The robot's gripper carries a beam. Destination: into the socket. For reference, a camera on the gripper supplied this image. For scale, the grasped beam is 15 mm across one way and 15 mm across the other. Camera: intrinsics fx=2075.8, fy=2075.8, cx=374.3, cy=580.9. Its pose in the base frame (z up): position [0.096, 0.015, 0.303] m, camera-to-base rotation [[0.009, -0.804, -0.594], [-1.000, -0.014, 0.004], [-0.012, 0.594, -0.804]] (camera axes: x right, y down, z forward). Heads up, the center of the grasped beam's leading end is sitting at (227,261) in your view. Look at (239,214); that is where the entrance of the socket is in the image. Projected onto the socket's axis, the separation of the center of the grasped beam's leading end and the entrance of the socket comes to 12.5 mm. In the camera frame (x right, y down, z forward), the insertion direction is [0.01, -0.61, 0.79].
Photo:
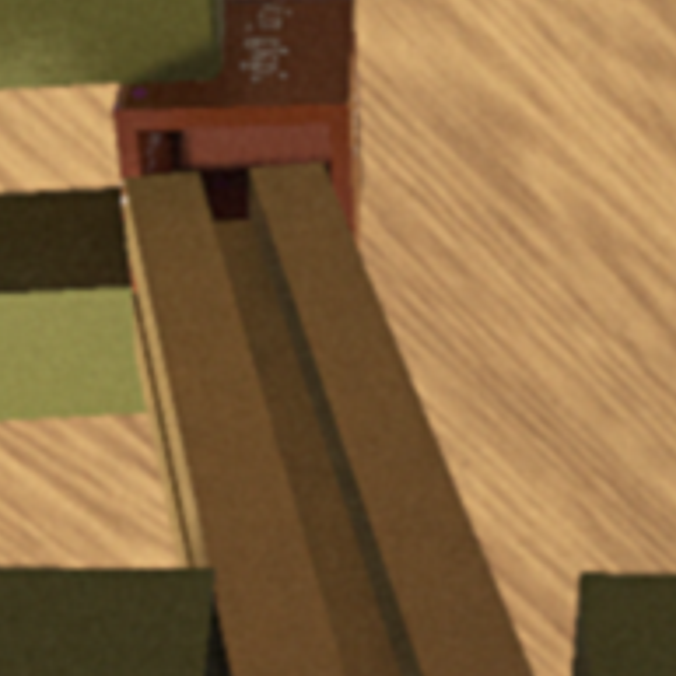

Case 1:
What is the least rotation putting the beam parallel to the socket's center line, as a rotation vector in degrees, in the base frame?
[-11, -3, 0]
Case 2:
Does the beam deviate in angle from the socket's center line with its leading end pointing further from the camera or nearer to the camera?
Further
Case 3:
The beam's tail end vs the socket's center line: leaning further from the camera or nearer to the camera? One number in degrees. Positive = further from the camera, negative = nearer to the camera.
-4.2
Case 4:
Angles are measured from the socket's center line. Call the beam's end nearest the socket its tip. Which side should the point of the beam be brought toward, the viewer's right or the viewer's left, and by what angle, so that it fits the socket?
The viewer's right, 10.8°
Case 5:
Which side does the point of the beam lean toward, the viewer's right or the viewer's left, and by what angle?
The viewer's left, 10.8°
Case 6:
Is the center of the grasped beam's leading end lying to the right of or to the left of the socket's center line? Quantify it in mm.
0.5 mm left
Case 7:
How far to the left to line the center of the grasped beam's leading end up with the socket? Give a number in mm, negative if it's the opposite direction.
-0.5
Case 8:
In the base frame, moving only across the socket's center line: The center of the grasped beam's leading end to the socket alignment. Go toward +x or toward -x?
-x
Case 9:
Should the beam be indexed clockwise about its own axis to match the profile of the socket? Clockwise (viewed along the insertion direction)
No
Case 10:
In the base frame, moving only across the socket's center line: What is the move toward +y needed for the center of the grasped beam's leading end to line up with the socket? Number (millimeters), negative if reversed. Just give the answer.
-0.1
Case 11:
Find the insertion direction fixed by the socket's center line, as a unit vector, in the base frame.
[0.02, 0.01, -1.00]
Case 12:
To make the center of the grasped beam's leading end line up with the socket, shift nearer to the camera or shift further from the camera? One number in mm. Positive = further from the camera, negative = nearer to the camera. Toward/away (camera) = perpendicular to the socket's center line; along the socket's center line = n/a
2.5
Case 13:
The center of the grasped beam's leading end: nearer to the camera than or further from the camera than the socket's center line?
Nearer
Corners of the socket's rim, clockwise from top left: (135,130), (328,124), (337,294), (154,299)
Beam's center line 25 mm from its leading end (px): (276,427)
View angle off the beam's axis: 27.2°
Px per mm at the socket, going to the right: 12.2
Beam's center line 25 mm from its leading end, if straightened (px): (203,444)
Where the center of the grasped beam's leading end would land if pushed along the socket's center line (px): (237,185)
